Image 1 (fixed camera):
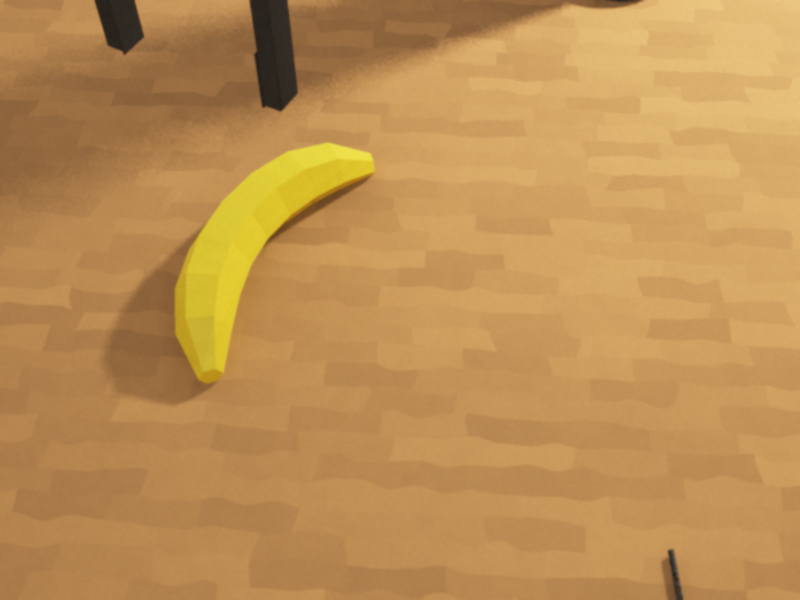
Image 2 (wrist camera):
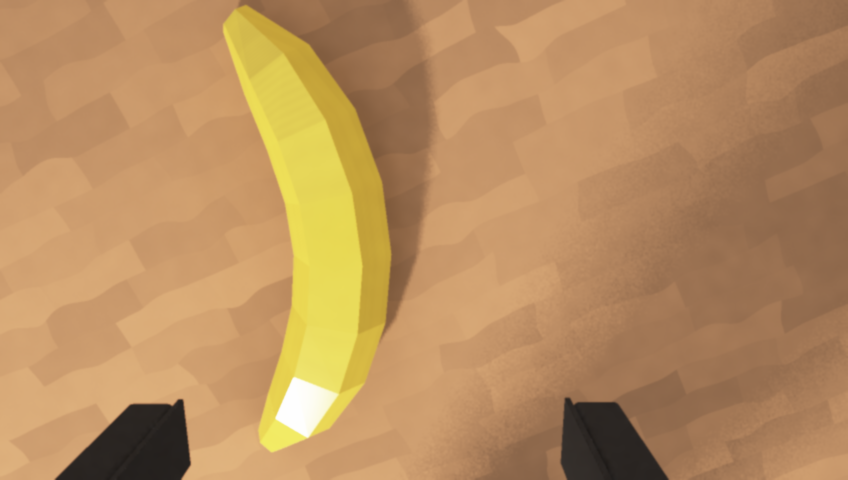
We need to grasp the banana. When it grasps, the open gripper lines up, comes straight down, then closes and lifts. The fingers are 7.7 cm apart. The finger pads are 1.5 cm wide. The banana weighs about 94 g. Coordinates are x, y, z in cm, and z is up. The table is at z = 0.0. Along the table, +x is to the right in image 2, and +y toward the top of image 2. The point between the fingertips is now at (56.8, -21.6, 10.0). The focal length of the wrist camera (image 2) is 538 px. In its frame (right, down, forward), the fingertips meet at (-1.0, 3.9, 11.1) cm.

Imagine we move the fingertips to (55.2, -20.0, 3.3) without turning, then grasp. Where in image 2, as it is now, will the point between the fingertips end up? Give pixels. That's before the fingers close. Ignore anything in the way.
(341, 267)

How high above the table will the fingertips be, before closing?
3.3 cm

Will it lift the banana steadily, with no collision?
No.
